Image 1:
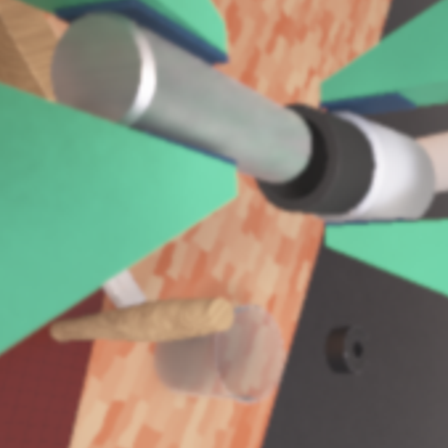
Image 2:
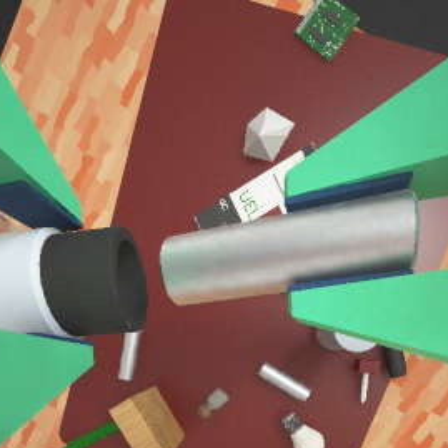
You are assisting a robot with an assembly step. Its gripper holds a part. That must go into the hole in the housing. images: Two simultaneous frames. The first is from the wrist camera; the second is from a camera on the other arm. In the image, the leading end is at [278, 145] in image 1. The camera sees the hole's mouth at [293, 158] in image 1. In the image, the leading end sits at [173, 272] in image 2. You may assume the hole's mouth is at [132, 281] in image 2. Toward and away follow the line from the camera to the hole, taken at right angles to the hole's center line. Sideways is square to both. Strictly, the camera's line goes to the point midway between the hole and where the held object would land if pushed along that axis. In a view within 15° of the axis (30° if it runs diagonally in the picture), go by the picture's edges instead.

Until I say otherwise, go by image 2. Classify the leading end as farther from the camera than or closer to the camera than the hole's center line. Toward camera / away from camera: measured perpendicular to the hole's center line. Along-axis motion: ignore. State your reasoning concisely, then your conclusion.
Image 2: leading end at [173, 272], hole at [132, 281]
Image 1: leading end at [278, 145], hole at [293, 158]
Let g be the gap along the axis, d the offset away from image 2's camera, and s the offset downward in image 2
s ≈ -0.9 mm
In image 2 it looks 9.0 mm out along the axis: 0.95 g + 0.32 d = 9.0
In image 1 it looks -1.7 mm across the axis (down is positive): 0.53 d - 0.85 s = -1.7
Solving: g = 11.0 mm, d = -4.7 mm
=> Closer

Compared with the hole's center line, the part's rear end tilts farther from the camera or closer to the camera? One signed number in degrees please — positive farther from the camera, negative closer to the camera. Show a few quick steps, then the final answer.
If it were straight, the part would be seen about 77° from end-on
It's seen about 66° from end-on
Its rear end leans 77 - 66 = 11° closer to the camera, so its leading end points farther from the camera
=> -11

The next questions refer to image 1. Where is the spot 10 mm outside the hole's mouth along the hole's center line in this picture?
[263, 151]

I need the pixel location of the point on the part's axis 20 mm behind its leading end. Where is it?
[222, 123]

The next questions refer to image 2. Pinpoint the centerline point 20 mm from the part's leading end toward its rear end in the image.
[262, 258]

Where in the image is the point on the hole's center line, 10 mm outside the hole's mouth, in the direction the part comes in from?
[173, 276]

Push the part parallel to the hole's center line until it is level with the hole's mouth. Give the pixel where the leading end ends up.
[125, 277]

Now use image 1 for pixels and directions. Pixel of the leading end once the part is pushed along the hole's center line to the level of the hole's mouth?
[311, 154]

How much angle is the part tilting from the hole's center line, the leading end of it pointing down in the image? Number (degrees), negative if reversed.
4

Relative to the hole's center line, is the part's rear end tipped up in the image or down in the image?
Up
